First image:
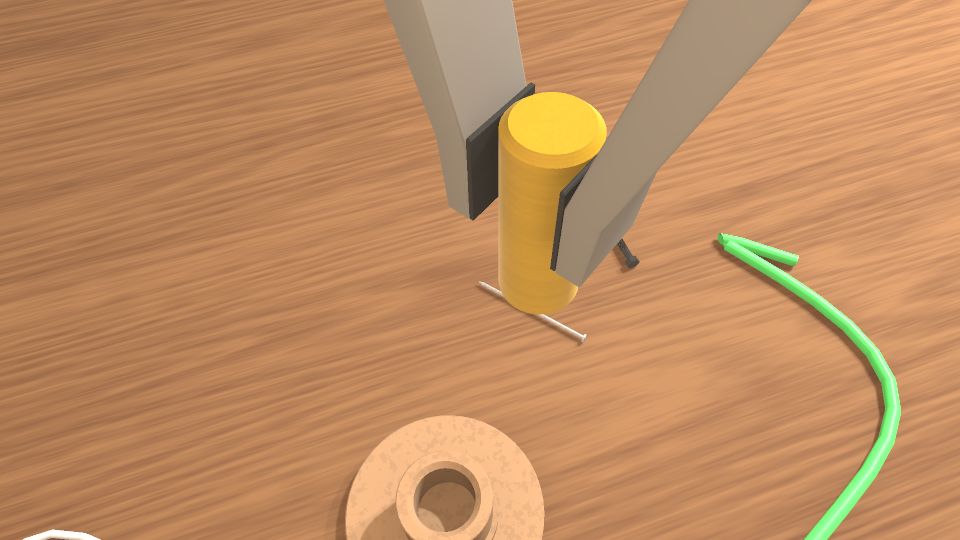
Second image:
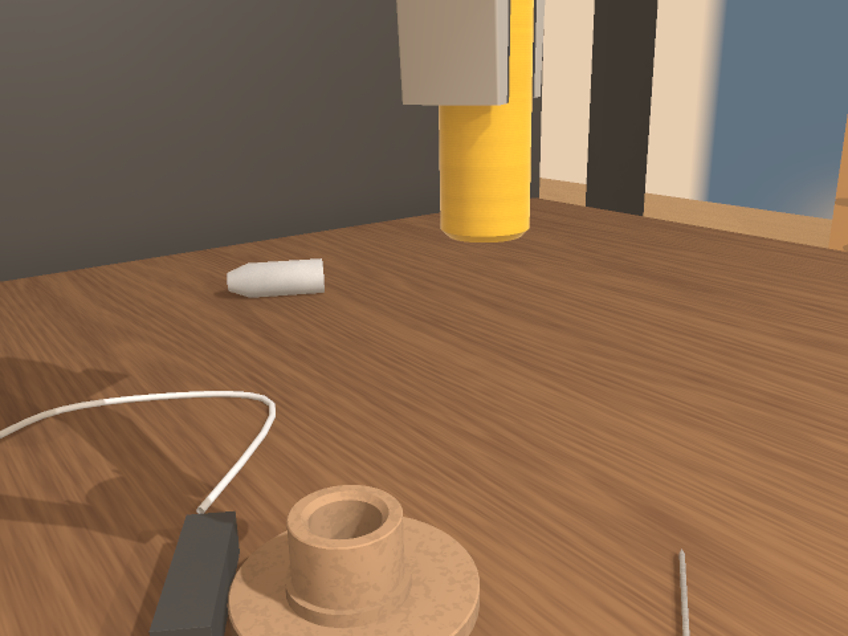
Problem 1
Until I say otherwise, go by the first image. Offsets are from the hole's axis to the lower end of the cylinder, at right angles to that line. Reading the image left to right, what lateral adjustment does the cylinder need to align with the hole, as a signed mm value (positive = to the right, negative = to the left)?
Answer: -31.0 mm
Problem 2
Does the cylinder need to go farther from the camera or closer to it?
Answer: Closer to the camera, by 31.3 mm.
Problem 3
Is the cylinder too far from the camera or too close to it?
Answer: Too far from the camera, by 31.3 mm.
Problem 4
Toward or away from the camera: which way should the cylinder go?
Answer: Toward the camera
